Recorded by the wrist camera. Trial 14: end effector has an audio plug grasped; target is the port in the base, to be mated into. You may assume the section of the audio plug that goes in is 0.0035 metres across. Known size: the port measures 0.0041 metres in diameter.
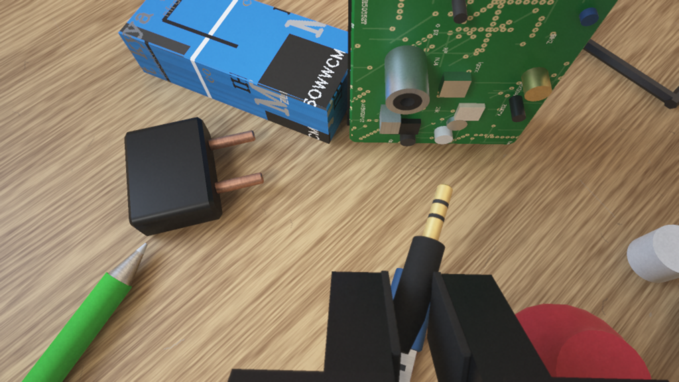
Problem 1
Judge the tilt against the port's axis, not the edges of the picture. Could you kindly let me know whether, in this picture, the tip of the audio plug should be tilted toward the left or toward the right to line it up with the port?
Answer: The tip should be tilted toward the left.
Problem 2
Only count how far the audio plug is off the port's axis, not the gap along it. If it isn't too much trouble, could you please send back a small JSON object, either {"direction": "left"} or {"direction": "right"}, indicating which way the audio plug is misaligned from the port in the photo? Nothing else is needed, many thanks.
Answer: {"direction": "right"}
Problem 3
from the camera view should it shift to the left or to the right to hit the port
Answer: to the left
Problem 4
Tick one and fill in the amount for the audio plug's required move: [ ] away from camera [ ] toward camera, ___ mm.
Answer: Away from camera, 12 mm
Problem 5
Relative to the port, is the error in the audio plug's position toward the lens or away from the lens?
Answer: Toward the lens
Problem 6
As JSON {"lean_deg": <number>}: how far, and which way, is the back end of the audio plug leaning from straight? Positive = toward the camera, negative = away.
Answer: {"lean_deg": 5}
